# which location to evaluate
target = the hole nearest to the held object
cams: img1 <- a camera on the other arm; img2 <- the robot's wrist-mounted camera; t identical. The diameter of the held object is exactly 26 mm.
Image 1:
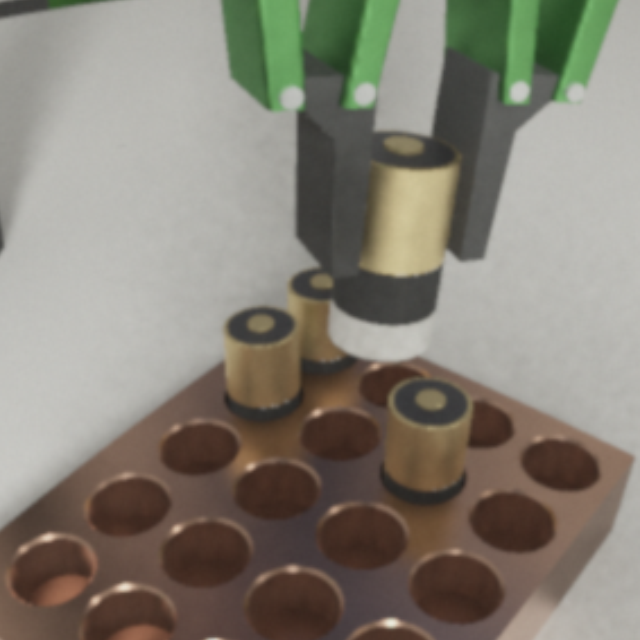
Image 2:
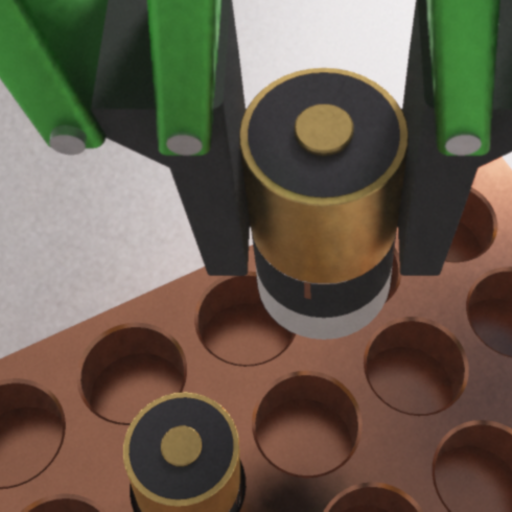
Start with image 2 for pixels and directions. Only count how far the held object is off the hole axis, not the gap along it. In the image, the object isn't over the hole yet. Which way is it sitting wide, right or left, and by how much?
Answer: Left, 1.4 mm

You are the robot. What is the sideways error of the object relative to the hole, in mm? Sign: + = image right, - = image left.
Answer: -1.4 mm

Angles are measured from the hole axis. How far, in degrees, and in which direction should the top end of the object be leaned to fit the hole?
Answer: 4° to the right

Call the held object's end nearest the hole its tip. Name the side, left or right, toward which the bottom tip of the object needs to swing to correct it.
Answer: left

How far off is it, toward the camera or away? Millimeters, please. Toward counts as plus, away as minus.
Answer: -2.5 mm

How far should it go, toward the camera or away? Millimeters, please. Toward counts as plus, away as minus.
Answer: +2.5 mm

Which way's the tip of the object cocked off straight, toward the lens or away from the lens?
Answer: Away

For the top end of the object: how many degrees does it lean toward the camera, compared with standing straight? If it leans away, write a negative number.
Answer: +2°

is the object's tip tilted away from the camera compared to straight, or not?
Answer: yes
